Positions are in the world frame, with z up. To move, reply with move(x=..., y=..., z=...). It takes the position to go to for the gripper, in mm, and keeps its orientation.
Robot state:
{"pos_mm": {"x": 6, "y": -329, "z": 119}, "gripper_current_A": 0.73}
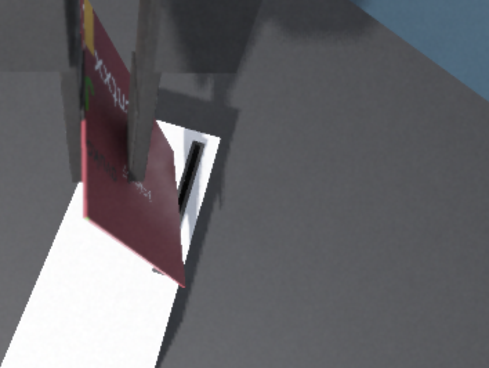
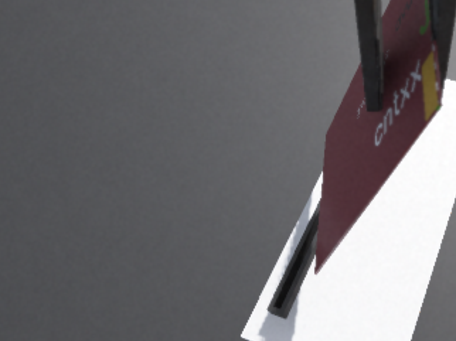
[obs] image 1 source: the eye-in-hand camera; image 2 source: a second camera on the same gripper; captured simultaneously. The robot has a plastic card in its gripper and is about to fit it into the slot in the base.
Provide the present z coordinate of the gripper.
119

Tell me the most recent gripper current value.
0.73 A

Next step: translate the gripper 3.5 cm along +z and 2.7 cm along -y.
move(x=6, y=-356, z=154)
